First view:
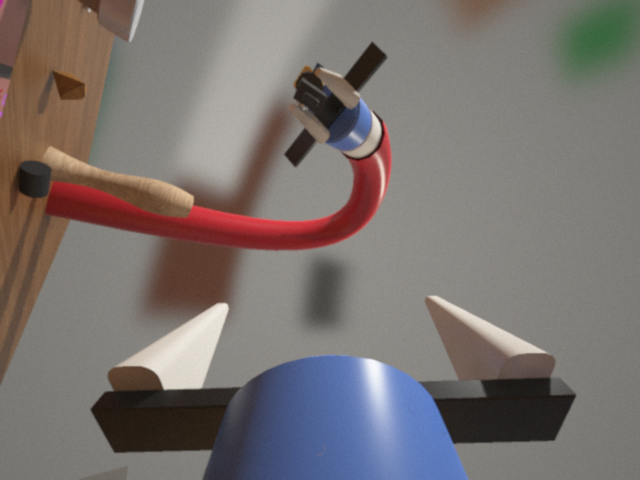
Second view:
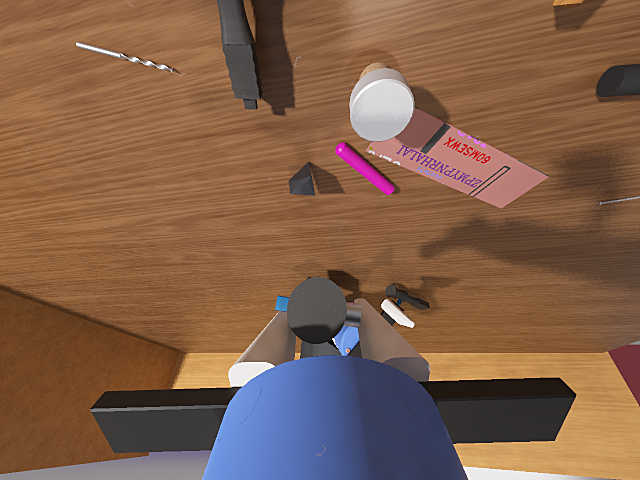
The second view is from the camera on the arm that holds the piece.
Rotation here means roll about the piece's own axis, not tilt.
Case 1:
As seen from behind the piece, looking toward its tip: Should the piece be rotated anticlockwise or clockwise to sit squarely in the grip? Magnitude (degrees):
anticlockwise, 11°
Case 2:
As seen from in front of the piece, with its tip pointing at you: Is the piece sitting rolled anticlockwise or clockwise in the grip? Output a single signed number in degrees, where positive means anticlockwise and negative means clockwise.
11
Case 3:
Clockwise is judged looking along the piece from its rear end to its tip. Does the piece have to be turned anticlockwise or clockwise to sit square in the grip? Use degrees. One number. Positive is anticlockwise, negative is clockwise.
11
